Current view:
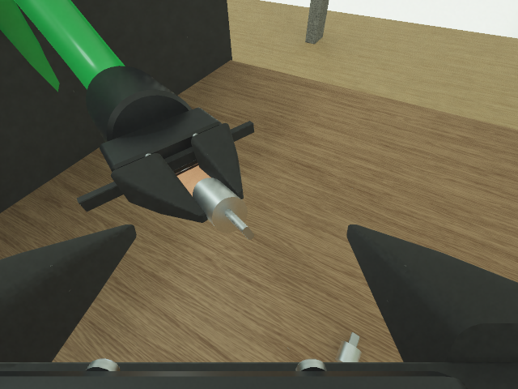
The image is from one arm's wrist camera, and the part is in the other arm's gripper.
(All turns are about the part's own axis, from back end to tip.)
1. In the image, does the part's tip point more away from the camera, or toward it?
toward

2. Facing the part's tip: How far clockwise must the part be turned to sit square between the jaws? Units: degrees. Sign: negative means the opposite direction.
16

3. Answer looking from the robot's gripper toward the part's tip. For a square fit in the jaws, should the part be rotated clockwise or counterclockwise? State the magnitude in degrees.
counterclockwise, 16 degrees
